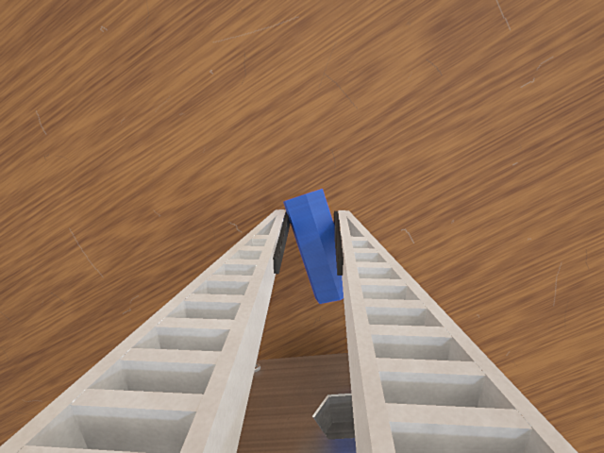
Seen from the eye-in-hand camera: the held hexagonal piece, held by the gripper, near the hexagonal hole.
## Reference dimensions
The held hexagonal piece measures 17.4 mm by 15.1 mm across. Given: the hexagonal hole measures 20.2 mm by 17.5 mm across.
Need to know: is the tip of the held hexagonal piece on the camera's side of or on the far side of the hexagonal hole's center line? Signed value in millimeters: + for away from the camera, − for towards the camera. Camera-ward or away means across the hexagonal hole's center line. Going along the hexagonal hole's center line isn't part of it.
30.1
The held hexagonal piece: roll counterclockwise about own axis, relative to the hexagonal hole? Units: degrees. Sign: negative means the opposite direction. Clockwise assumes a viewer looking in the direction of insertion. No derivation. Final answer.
-15
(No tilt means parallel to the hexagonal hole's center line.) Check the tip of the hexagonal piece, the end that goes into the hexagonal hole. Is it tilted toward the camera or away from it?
Toward the camera
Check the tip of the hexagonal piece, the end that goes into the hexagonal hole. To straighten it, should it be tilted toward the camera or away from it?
Away from it
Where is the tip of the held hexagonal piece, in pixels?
[334, 294]
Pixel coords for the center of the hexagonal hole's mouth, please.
[343, 414]
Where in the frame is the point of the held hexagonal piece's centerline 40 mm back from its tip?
[303, 199]
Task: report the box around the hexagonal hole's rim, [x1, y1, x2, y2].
[315, 394, 372, 437]
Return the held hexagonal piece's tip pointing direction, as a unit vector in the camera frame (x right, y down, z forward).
[0.31, 0.95, 0.07]
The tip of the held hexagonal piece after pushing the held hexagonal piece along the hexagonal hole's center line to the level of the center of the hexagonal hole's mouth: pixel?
[343, 356]
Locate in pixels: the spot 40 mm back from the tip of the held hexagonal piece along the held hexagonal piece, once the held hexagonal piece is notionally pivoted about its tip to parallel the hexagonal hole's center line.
[321, 197]
